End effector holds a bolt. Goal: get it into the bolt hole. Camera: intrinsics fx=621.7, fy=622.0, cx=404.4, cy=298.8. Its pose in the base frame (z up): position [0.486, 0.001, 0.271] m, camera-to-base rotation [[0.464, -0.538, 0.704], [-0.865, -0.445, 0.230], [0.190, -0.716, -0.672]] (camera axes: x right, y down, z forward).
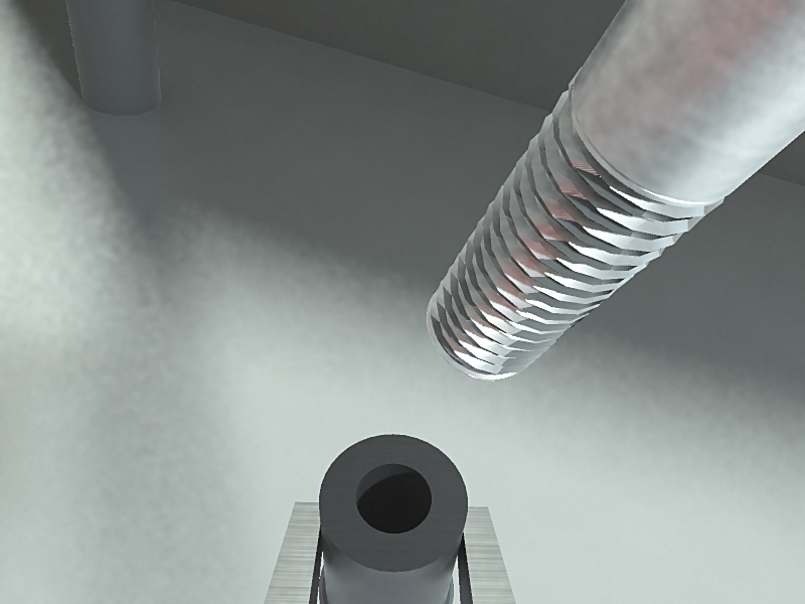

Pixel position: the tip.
(480, 327)
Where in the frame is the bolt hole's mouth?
(393, 497)
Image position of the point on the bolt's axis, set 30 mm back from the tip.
(669, 112)
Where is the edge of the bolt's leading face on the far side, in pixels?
(488, 280)
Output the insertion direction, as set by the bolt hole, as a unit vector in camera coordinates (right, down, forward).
[-0.05, 0.72, 0.69]
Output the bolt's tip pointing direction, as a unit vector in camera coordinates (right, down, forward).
[-0.27, 0.46, 0.85]
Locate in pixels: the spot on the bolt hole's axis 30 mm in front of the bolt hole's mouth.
(403, 383)
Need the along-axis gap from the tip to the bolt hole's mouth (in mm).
51 mm
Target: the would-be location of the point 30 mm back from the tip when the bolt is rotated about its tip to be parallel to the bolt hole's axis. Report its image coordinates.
(542, 15)
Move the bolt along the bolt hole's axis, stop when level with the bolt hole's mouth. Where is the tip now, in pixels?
(435, 553)
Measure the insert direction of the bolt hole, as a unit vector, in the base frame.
[0.07, -0.12, -0.99]
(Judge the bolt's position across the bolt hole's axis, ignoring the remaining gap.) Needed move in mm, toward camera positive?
-8 mm
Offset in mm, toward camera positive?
8 mm
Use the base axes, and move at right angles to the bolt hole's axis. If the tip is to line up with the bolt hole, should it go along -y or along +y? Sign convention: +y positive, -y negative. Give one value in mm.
10
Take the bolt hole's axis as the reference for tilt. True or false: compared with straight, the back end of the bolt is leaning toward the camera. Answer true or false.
true
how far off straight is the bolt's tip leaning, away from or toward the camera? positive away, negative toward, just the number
+16°
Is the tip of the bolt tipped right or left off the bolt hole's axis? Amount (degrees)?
left, 15 degrees
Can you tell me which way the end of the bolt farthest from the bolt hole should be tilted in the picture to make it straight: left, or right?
Left
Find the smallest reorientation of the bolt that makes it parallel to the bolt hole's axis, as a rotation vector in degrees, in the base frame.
[-20, 9, -2]
